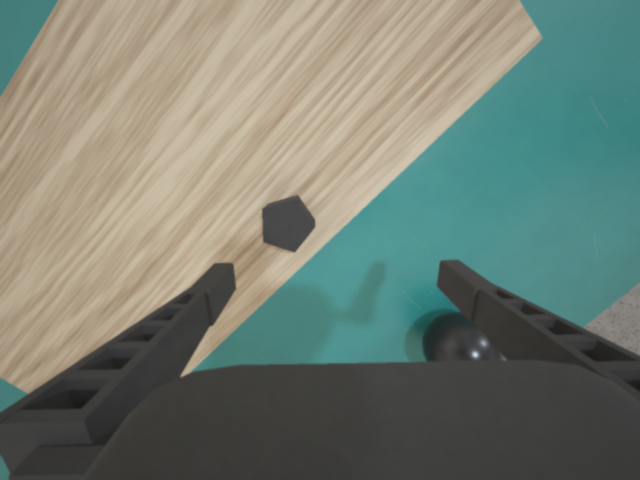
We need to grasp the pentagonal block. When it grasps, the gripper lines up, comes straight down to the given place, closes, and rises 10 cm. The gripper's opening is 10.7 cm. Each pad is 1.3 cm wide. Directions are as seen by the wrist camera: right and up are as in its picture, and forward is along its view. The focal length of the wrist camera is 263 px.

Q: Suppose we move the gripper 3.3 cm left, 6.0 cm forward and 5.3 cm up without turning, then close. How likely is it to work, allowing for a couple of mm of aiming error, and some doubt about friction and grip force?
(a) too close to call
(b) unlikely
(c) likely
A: a
